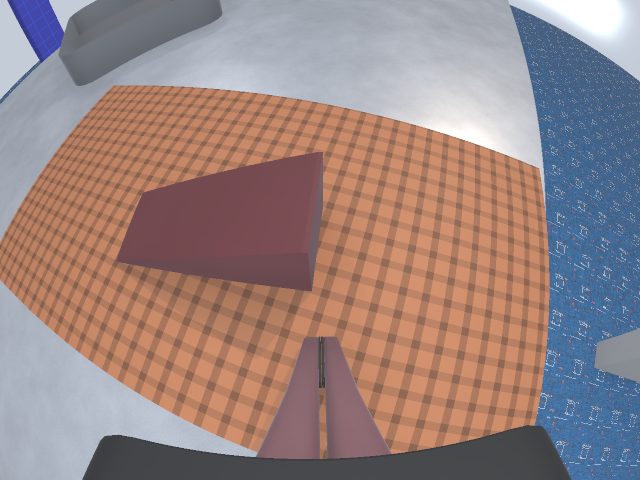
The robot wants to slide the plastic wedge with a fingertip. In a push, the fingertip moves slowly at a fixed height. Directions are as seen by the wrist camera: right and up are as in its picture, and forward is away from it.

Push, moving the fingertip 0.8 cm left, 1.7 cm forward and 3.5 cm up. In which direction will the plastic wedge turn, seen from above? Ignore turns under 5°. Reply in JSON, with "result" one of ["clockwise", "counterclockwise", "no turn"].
{"result": "counterclockwise"}

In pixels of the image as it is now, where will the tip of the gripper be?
(305, 260)

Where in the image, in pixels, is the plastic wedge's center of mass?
(234, 225)
